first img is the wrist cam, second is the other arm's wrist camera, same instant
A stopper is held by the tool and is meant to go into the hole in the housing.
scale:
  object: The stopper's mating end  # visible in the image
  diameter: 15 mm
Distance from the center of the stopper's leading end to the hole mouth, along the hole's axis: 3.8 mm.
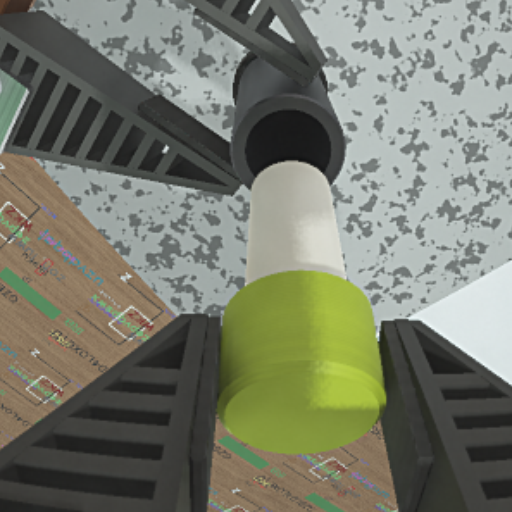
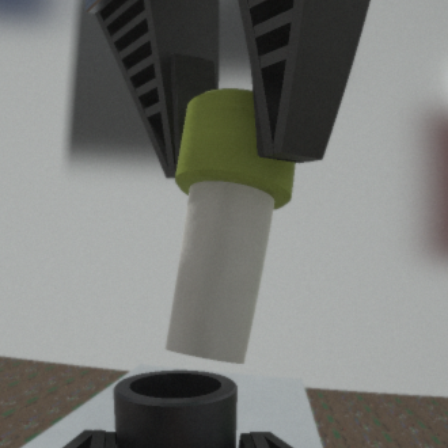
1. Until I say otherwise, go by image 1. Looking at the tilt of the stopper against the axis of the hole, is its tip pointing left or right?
Right
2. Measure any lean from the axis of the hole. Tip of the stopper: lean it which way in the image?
Left
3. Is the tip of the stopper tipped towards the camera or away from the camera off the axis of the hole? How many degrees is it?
Towards, 15 degrees
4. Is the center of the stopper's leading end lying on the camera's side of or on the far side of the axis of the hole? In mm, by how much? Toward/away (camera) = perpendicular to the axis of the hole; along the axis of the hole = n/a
Far side, 7 mm
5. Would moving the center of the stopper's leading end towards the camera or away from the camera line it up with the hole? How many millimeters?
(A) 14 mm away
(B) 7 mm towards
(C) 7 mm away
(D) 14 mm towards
B
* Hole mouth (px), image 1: (288, 151)
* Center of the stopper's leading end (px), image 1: (290, 194)
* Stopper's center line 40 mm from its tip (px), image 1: (300, 384)
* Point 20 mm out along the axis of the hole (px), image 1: (293, 195)
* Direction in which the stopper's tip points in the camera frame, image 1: [0.05, -0.58, 0.81]
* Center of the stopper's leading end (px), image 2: (204, 356)
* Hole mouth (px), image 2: (175, 384)
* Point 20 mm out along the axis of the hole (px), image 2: (172, 263)
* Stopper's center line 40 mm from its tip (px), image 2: (240, 137)
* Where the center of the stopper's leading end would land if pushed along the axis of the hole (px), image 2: (204, 377)
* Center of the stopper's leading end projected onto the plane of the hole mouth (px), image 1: (289, 185)
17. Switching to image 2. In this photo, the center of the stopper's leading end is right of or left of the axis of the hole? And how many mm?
Right, 5 mm
